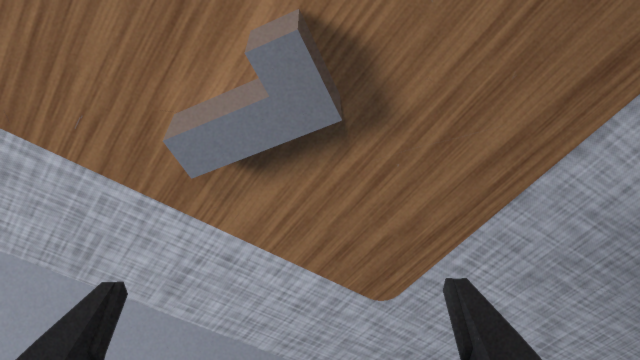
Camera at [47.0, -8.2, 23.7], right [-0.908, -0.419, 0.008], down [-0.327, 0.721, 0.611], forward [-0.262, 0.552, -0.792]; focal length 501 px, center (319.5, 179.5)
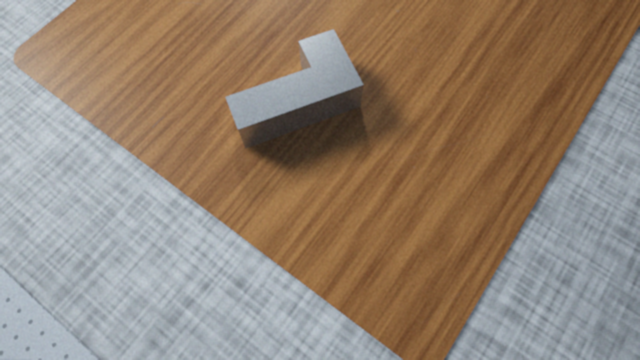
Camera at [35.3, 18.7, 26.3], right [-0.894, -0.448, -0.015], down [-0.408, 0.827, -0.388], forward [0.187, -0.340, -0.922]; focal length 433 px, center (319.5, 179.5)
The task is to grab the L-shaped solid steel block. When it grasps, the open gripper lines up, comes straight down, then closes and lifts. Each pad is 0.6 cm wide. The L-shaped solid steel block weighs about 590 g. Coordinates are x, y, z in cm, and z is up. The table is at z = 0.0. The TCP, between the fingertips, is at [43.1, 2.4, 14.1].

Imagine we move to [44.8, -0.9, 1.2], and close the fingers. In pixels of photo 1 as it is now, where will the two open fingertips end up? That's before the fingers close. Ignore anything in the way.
[189, 7] and [394, 5]

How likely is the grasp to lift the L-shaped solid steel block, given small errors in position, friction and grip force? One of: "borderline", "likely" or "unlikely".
unlikely

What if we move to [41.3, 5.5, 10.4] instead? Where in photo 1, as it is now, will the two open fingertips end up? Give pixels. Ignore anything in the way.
[186, 275] and [421, 272]

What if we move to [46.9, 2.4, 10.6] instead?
[41, 173] and [324, 170]

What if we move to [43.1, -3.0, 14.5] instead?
[171, 154] and [581, 150]

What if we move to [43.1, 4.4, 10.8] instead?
[142, 248] and [395, 245]
